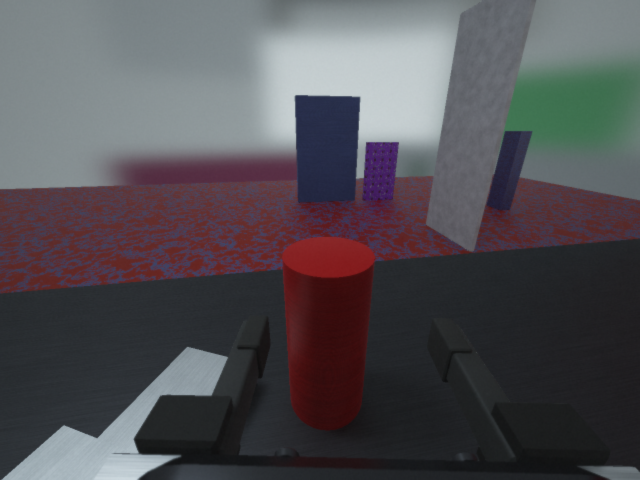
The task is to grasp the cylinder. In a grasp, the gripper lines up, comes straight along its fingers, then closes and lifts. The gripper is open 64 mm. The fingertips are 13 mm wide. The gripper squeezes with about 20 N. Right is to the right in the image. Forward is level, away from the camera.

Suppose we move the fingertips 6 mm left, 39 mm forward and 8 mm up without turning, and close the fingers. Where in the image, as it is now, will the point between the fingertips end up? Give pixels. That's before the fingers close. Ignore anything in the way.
[331, 267]

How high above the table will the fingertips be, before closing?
100 mm

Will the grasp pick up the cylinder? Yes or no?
Yes
